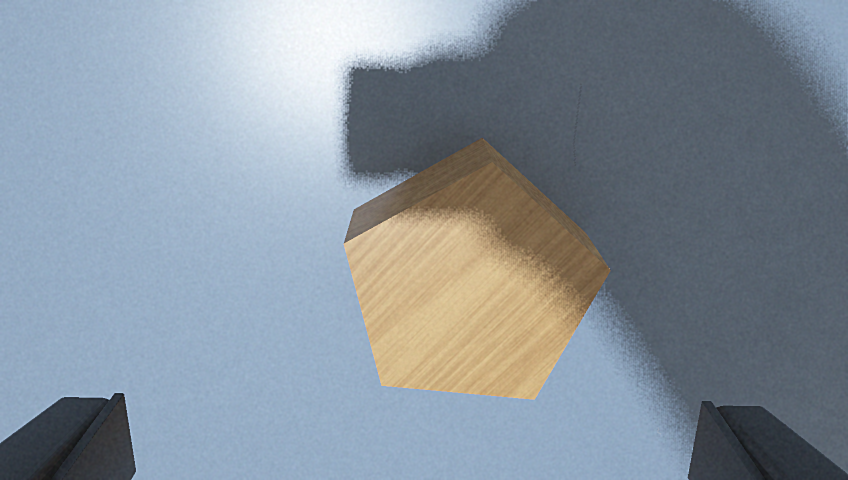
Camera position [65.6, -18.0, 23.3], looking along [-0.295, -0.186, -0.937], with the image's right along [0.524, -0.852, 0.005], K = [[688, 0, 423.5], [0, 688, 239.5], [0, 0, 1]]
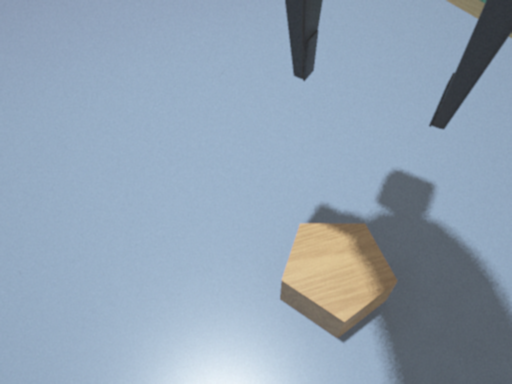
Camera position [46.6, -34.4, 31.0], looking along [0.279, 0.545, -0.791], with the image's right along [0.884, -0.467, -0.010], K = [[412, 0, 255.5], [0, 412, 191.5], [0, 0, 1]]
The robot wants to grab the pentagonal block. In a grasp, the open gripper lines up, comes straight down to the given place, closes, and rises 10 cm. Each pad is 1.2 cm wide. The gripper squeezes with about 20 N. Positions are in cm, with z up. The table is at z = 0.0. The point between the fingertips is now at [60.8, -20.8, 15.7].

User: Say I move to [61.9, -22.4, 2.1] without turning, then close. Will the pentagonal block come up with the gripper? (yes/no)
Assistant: no
